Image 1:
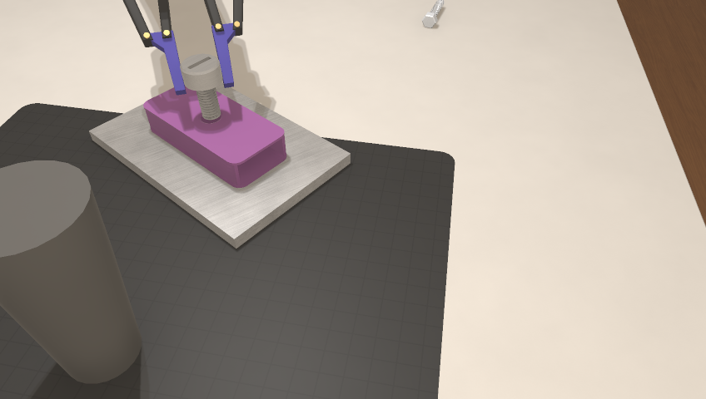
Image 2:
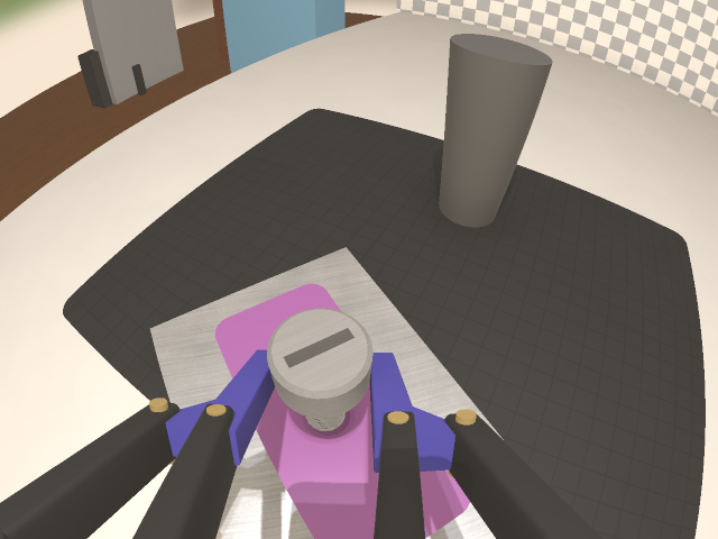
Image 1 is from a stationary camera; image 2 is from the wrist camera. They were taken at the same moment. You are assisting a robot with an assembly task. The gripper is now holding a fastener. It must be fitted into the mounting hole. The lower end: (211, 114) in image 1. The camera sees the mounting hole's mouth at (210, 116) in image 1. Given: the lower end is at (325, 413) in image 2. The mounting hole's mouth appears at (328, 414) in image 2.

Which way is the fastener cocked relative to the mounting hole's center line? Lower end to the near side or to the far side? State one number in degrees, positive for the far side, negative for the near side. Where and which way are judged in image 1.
1
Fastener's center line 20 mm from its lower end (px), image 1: (207, 94)
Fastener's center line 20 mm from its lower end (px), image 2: (323, 392)
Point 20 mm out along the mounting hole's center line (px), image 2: (325, 394)
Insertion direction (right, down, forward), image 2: [-0.02, 0.68, 0.74]
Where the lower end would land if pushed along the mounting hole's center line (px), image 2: (325, 414)
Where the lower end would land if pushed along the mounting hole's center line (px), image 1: (212, 116)
